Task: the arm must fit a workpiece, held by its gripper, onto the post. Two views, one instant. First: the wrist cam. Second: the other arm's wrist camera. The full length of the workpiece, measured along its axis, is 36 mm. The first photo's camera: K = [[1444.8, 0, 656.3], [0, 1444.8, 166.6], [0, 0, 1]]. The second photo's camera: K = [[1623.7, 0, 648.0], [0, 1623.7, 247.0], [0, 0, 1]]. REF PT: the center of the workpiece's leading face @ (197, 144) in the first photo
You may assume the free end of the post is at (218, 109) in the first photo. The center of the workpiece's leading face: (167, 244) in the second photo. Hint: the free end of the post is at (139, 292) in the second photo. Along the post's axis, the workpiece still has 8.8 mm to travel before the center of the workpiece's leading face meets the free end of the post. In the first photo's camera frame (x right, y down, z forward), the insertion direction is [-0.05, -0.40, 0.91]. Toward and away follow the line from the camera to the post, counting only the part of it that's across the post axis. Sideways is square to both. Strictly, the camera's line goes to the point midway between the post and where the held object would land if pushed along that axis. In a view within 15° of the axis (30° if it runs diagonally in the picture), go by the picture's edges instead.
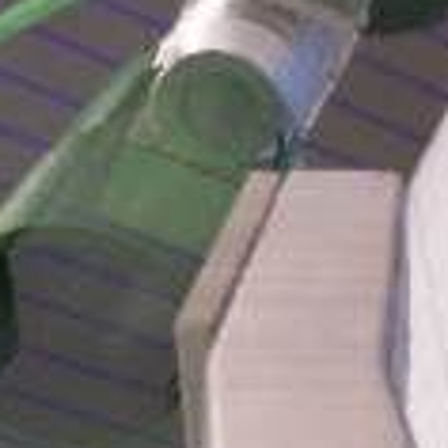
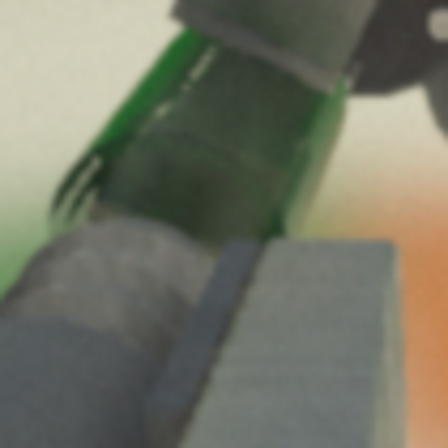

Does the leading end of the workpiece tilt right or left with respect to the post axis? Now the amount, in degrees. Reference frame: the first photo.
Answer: 0°
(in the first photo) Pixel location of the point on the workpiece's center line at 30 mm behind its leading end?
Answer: (98, 305)
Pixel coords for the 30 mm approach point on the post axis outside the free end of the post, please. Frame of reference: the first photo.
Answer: (132, 250)
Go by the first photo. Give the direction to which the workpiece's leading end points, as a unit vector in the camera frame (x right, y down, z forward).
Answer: [-0.05, -0.40, 0.91]
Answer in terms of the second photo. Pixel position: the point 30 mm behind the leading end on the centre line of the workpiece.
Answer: (240, 117)
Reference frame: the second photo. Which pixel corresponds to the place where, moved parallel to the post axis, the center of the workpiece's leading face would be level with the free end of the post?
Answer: (140, 292)
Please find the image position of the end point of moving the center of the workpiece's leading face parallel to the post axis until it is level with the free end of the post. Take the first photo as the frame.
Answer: (218, 108)
